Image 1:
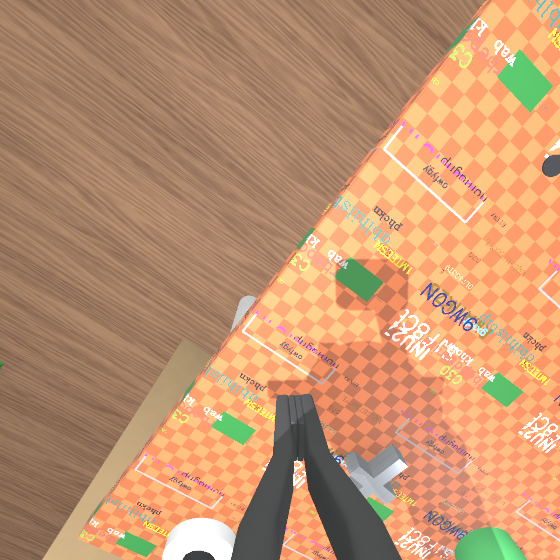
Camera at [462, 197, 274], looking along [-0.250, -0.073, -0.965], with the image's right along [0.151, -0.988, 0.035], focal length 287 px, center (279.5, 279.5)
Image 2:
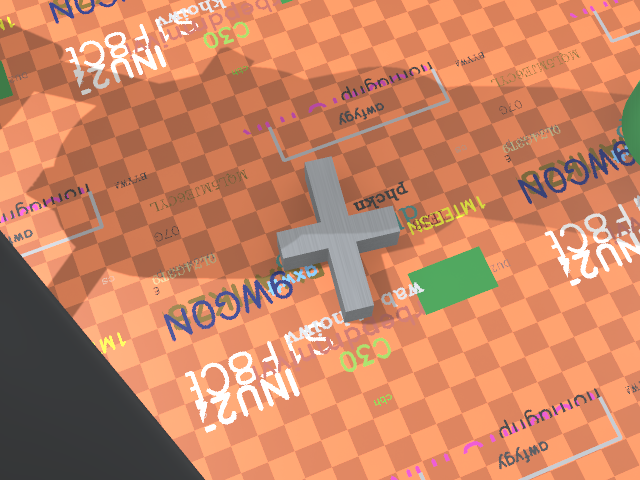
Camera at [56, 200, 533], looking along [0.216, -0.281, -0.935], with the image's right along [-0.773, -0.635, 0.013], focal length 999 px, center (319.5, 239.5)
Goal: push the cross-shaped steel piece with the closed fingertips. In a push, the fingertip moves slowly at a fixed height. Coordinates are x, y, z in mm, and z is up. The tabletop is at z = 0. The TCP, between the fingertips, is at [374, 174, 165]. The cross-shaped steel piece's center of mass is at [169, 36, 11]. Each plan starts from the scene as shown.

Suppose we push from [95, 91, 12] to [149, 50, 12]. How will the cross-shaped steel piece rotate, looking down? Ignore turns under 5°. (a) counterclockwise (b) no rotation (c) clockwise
b

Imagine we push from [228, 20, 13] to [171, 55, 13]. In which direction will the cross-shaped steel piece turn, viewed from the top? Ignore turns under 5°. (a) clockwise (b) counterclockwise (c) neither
b

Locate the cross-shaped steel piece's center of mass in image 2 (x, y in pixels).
[337, 238]

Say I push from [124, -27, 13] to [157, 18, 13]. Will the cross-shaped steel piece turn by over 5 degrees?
No

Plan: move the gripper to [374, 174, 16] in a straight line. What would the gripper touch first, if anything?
Nothing

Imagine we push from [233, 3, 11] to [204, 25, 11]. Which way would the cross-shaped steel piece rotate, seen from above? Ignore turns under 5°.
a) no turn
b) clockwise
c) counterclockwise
a

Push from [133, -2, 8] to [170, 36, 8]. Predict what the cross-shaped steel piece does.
It slides along with almost no turn.

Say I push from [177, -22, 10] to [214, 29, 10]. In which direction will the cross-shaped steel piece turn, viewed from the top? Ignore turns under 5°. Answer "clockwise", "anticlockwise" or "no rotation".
anticlockwise

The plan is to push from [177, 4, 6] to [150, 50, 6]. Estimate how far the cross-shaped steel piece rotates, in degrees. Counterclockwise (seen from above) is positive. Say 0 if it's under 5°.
-44

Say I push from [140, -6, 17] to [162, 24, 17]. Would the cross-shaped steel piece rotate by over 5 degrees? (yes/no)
no
